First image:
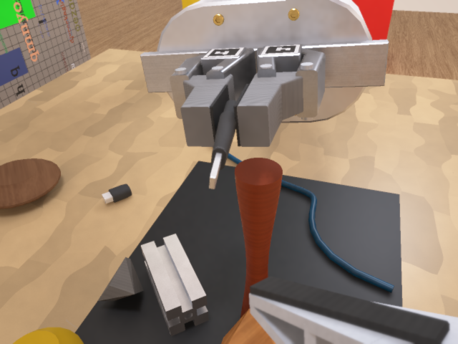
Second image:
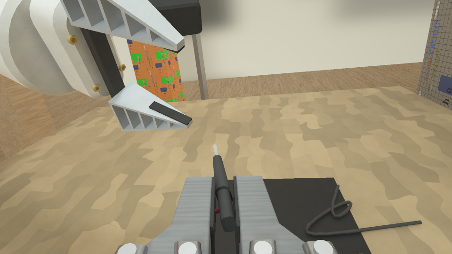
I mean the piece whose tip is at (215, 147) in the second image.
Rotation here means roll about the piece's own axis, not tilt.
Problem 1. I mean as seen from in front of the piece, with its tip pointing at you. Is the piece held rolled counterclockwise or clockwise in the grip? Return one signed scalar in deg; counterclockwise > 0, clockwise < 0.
-13
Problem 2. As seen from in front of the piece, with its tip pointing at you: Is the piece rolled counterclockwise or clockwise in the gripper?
Clockwise
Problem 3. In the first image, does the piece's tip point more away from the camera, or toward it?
Toward
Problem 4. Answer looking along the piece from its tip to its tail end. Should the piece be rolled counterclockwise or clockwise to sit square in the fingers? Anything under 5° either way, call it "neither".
Counterclockwise
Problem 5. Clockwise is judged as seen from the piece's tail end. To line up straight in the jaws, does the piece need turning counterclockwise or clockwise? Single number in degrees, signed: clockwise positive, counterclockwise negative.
+13
